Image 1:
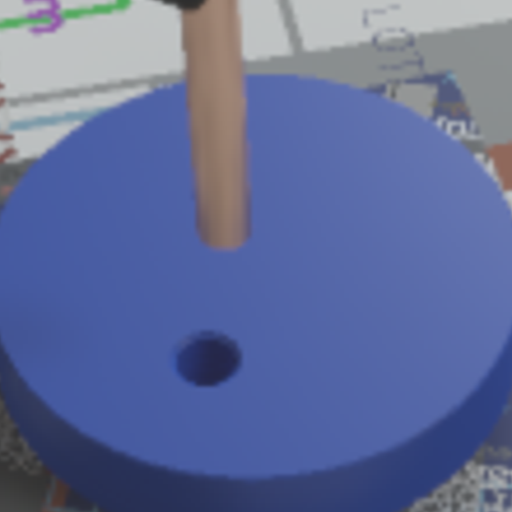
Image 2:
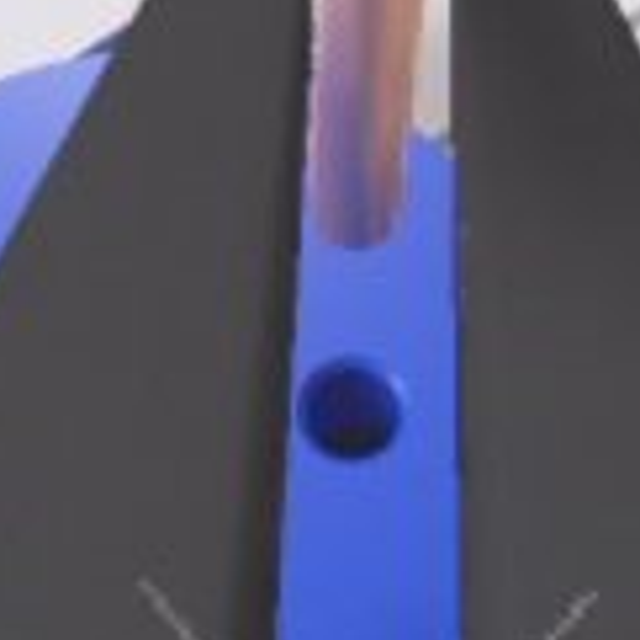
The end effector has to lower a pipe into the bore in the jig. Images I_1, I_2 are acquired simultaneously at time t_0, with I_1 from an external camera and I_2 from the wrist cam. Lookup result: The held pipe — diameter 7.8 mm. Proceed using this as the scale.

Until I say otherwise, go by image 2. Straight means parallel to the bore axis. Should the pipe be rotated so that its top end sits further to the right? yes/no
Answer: no
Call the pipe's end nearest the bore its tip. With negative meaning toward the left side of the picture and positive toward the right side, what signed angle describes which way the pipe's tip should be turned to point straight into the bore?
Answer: +2.2°
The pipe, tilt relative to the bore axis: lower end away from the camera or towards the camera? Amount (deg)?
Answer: Towards, 0.1 degrees
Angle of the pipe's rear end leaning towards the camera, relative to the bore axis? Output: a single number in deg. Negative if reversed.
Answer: -0.1
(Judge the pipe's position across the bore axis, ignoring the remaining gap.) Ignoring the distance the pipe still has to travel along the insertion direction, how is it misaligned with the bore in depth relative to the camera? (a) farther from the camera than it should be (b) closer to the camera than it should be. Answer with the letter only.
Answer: a
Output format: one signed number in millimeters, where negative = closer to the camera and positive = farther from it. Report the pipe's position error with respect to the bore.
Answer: 4.0
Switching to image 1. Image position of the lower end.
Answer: (224, 228)
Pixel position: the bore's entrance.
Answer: (205, 359)
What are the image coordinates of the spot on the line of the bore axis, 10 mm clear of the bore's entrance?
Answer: (203, 315)
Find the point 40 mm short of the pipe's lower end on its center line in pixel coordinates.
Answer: (211, 30)
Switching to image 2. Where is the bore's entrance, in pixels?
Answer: (353, 409)
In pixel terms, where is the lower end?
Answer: (354, 208)
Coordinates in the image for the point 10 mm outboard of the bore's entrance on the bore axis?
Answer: (354, 362)
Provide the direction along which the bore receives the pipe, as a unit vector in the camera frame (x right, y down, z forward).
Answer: [-0.01, 0.62, 0.78]
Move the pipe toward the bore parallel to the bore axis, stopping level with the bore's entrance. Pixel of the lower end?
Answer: (353, 369)
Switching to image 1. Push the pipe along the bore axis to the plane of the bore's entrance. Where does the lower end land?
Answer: (230, 367)
